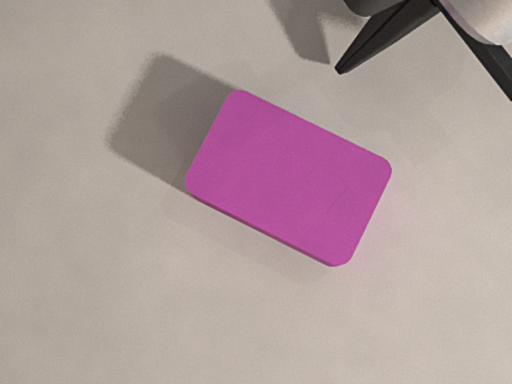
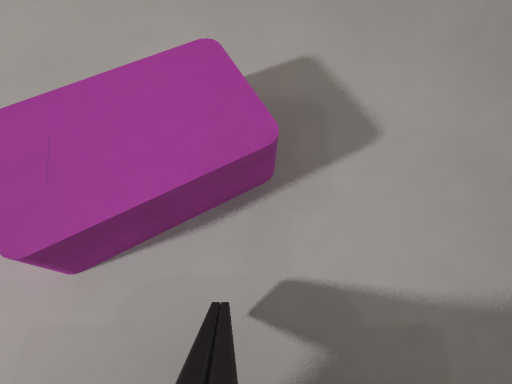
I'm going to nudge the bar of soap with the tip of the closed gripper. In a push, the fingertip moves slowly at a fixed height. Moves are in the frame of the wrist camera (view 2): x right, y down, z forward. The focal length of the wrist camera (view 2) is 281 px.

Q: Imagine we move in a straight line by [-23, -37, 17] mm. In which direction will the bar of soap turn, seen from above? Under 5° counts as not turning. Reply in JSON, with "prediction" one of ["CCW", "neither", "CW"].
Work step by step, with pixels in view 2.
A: The push goes from [221, 312] to [160, 184].
In view 2, it goes mostly up.
The center of mass is at [142, 148]. Projected to the push's height, it's at [146, 155].
The push's line passes through the center of mass.
Pushing up, through the center of mass, slides it with almost no turn.
Answer: {"prediction": "neither"}

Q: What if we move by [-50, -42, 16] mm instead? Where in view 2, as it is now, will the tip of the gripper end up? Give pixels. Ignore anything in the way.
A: [81, 172]

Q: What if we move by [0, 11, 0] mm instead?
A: [221, 351]

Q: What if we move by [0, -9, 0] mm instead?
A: [221, 283]
